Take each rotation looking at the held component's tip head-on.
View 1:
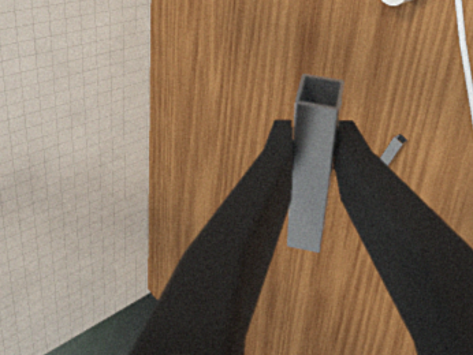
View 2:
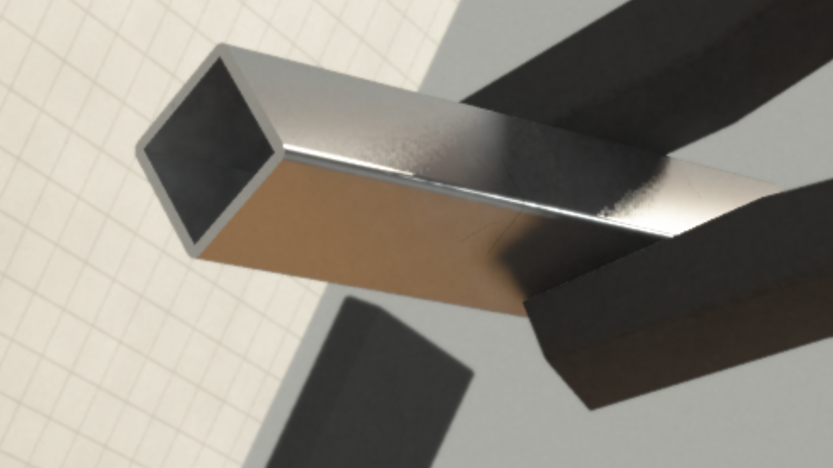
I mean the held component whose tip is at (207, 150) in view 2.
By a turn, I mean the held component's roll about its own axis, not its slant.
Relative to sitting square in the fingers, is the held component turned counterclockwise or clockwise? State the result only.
counterclockwise
